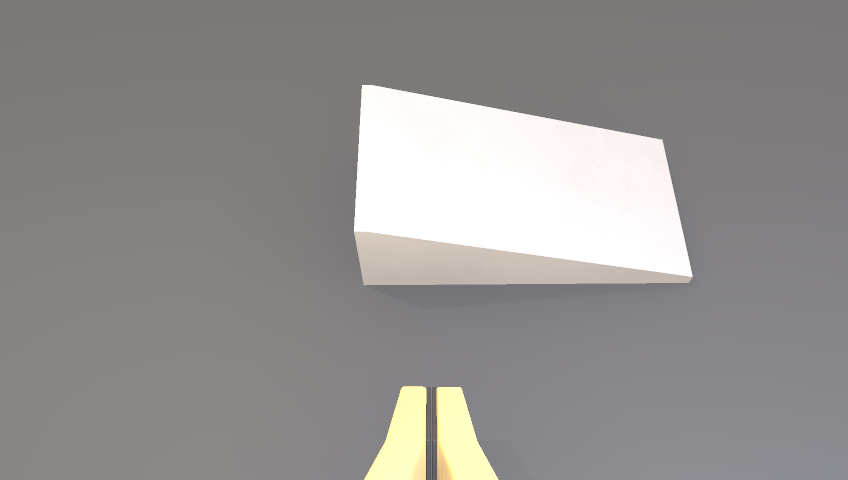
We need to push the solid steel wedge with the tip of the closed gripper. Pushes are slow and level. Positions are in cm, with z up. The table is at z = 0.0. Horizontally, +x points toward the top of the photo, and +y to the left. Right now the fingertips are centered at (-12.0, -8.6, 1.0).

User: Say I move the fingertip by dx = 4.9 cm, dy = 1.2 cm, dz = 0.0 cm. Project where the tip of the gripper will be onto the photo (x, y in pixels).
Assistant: (376, 216)

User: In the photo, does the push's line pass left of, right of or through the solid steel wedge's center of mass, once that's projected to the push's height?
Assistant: Left of it

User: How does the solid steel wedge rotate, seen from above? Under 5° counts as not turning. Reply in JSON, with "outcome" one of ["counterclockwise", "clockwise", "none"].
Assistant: {"outcome": "clockwise"}
